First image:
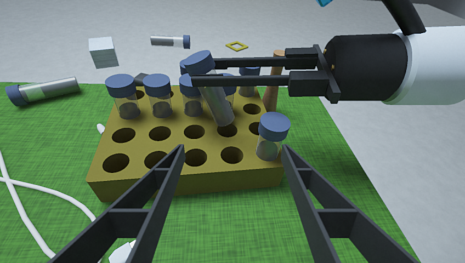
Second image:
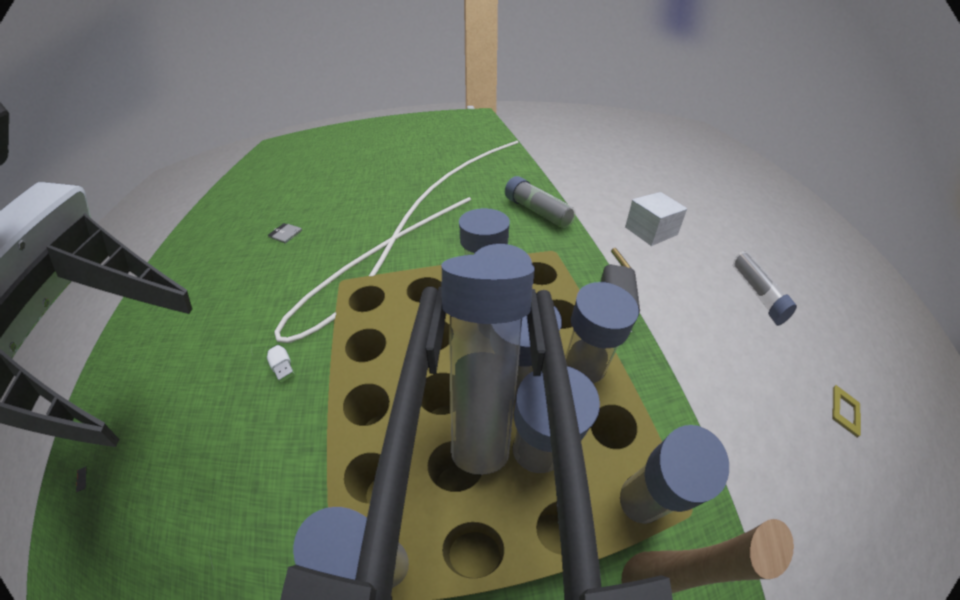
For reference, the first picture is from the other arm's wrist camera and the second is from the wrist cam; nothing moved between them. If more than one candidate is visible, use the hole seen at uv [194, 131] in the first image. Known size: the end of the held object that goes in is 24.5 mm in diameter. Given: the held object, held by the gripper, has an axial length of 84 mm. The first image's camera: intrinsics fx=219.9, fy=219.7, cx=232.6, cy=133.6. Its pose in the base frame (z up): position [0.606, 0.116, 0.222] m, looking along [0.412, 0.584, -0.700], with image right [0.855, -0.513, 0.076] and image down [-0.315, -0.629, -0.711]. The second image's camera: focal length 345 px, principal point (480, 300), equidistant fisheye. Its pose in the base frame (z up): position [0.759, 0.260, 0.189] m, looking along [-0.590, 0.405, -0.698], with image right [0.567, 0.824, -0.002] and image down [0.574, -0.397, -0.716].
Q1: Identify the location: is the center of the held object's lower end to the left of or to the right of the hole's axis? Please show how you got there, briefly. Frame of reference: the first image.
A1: Tip at (225, 120), hole at (194, 131)
Gap along the axis ≈ 5.6 mm
Pushed straight in, it lands at (225, 123)
Its miss has a component of 30.7 px right
Scale that way ≈ 0.83 px/mm
Offset = 30.7 / 0.83 = 37.0 mm
Answer: right

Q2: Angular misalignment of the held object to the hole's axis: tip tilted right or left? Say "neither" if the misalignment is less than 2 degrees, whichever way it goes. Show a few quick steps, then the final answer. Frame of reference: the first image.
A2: Tip at (225, 120)
50 mm back along its center line: (209, 85)
If it were straight, that would be at (227, 85)
The difference has a component of 18.0 px left
At about 0.93 px/mm, that's 18.0 / 0.93 = 19.4 mm
Its back end leans asin(19.4 / 50) = 23° that way, so its tip points right
Answer: right

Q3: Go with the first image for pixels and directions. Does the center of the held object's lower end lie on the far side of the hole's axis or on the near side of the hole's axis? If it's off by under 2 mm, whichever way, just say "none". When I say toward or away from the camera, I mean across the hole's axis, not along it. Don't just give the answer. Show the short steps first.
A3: The first image: tip at (225, 120), hole at (194, 131)
The second image: tip at (480, 454), hole at (441, 393)
Let g be the gap along the axis, d the offset away from the first image's camera, and s the offset to the right in the first image
s ≈ 37.2 mm
In the first image it looks 11.5 mm out along the axis: 0.72 g + 0.69 d - 0.07 s = 11.5
In the second image it looks 11.3 mm across the axis (right is positive): 1.0 d - 0.09 s = 11.3
Solving: g = 5.6 mm, d = 14.6 mm
Answer: far side

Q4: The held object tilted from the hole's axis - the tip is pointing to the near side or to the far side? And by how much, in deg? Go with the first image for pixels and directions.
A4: 5 degrees to the near side

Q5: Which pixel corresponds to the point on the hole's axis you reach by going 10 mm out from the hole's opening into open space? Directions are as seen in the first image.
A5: (194, 125)

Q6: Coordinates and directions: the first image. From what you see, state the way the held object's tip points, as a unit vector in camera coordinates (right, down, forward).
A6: [0.32, 0.71, 0.62]

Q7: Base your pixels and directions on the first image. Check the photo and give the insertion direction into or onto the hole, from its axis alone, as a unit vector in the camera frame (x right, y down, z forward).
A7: [-0.08, 0.71, 0.70]

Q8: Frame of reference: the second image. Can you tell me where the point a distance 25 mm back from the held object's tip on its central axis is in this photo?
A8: (482, 411)

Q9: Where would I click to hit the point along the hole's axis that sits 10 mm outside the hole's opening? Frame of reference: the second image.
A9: (439, 382)

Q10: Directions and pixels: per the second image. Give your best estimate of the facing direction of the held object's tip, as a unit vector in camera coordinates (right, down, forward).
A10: [-0.03, 0.93, 0.36]

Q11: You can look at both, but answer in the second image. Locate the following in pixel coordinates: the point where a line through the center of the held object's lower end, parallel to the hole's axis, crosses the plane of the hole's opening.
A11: (480, 458)

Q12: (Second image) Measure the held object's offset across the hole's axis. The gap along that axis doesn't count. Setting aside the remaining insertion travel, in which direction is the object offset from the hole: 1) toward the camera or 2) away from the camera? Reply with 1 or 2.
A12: 1
